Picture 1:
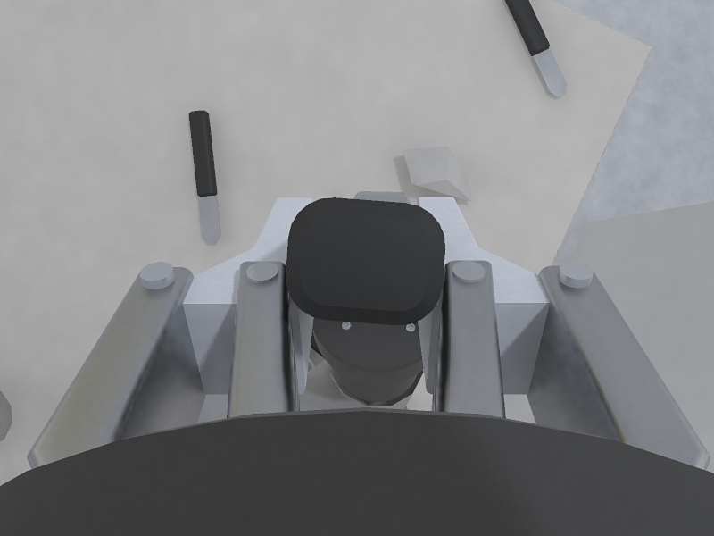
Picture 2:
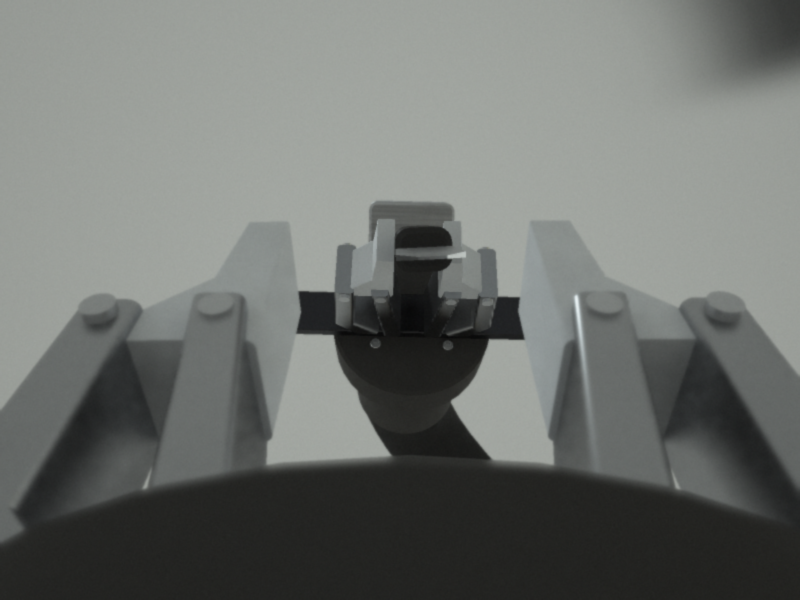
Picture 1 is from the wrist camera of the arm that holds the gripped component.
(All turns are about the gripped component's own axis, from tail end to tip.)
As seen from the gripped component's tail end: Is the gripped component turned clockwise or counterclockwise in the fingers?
clockwise
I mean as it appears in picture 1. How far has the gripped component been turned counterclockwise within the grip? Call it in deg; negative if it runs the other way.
-4.5
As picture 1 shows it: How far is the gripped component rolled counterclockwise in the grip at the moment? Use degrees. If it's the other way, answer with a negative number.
-4.5
